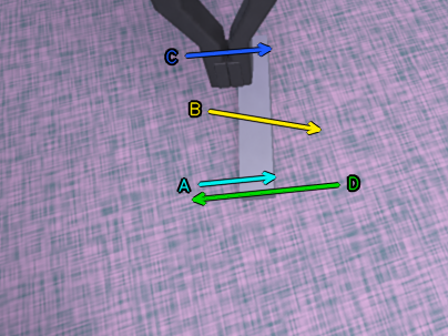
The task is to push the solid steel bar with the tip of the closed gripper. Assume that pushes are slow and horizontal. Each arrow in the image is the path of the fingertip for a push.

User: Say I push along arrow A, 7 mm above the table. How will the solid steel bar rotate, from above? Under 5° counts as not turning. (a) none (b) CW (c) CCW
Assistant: c
